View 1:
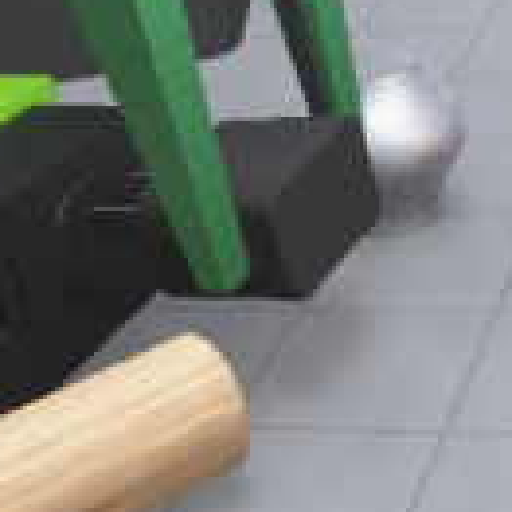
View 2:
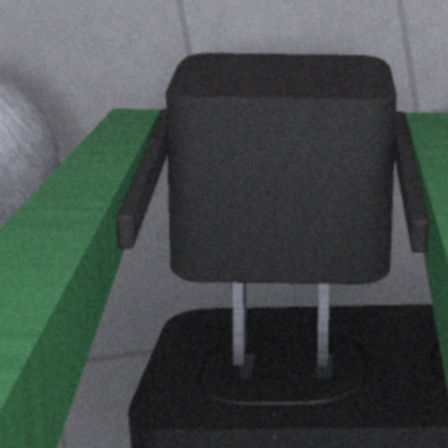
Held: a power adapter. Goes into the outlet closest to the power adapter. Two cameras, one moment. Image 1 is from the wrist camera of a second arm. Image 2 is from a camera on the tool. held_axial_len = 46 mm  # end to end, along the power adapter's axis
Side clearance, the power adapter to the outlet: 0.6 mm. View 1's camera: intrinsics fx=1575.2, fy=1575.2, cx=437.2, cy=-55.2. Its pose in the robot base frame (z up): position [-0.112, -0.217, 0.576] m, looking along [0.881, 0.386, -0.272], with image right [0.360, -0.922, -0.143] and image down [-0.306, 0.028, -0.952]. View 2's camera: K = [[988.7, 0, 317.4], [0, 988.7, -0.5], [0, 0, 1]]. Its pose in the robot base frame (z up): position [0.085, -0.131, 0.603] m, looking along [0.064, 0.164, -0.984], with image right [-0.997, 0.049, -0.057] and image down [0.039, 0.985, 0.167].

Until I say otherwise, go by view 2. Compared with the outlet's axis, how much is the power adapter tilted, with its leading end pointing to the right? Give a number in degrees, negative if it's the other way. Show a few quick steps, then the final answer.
Leading end at x=281, y=355
30 mm back along its center line: x=282, y=175
If it were straight, that would be at x=270, y=169
The difference has a component of 11.6 px to the right
At about 6.77 px/mm, that's 11.6 / 6.77 = 1.7 mm
Its rear end leans asin(1.7 / 30) = 3° that way, so its leading end points to the left
Answer: -3
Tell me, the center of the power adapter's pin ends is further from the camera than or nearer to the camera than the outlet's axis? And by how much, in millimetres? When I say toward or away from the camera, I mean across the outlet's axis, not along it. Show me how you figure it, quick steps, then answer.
View 2: leading end at x=281, y=355, outlet at x=283, y=366
View 1: leading end at x=115, y=207, outlet at x=101, y=228
Let g be the gap along the axis, d the offset away from view 2's camera, and s the offset to the right in view 2
s ≈ -0.3 mm
In view 2 it looks 1.6 mm out along the axis: 0.87 g + 0.49 d = 1.6
In view 1 it looks -3.9 mm across the axis (down is positive): 0.81 d + 0.59 s = -3.9
Solving: g = 4.4 mm, d = -4.6 mm
Answer: Nearer, 4.6 mm
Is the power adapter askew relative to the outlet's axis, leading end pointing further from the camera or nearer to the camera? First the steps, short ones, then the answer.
Leading end at x=281, y=355
30 mm back along its center line: x=282, y=175
If it were straight, that would be at x=270, y=169
The difference has a component of 6.1 px nearer to the camera
At about 2.25 px/mm, that's 6.1 / 2.25 = 2.7 mm
Its rear end leans asin(2.7 / 30) = 5° that way, so its leading end points further from the camera
Answer: Further
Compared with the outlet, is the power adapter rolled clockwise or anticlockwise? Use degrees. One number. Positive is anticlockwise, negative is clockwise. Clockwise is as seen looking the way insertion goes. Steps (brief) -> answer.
Across its leading end, its midline runs from x=235, y=354 to x=327, y=355
Matched to the outlet, that would run from x=235, y=353 to x=327, y=357
So it's rolled about 3° anticlockwise
Answer: 3
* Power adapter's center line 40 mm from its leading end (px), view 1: x=302, y=204
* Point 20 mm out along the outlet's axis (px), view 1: x=195, y=233
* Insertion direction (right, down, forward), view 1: [-0.92, 0.03, 0.39]
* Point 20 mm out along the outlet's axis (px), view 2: x=276, y=247
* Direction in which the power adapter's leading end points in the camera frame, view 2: [-0.01, 0.97, 0.25]
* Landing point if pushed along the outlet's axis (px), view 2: x=282, y=381
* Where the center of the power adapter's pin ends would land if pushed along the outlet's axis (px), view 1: x=95, y=206
